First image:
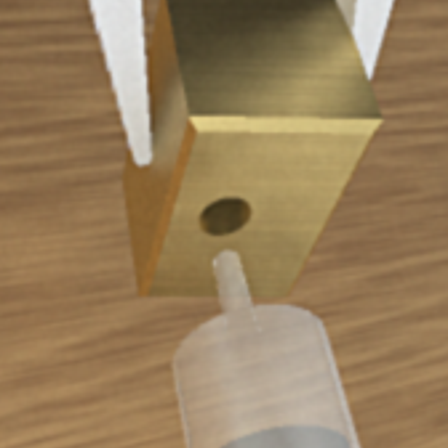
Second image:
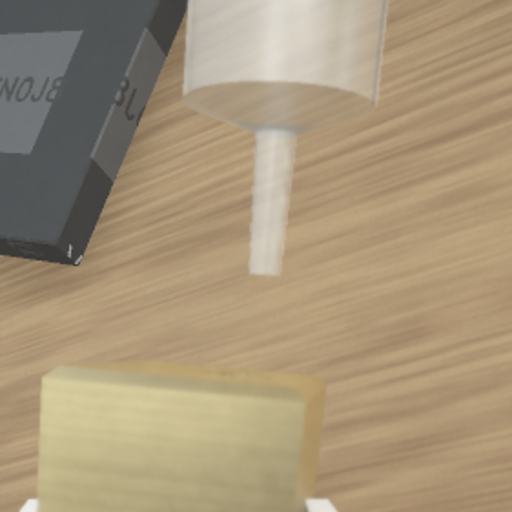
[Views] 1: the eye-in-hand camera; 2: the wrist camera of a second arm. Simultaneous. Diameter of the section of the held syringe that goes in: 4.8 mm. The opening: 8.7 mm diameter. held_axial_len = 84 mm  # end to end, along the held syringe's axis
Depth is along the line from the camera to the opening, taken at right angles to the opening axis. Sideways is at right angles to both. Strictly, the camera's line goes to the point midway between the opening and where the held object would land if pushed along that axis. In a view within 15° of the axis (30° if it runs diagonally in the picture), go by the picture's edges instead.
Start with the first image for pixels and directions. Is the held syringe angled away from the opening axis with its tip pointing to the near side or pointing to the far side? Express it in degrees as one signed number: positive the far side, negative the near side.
1
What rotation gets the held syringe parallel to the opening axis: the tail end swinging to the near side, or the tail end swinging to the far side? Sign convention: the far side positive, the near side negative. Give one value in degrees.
1
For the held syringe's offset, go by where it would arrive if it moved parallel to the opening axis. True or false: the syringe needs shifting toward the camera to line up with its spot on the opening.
False
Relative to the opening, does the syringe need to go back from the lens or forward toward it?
Back from the lens, 4.0 mm.
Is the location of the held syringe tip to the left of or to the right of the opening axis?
Left
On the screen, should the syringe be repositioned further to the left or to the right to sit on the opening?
It should be repositioned further to the right.
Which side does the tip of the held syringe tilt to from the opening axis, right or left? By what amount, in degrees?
1° left
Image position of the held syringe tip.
(225, 259)
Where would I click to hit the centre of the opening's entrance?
(224, 217)
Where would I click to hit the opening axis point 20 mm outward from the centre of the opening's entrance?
(244, 312)
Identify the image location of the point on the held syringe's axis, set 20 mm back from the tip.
(249, 362)
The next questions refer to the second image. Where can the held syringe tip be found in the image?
(264, 274)
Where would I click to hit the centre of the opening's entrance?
(236, 374)
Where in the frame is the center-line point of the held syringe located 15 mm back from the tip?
(275, 138)
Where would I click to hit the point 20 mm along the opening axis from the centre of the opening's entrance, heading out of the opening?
(252, 207)
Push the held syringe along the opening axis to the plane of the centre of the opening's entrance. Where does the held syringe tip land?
(254, 377)
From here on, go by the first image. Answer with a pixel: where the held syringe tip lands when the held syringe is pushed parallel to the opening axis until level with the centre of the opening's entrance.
(214, 202)
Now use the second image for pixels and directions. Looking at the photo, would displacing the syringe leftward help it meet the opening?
Yes
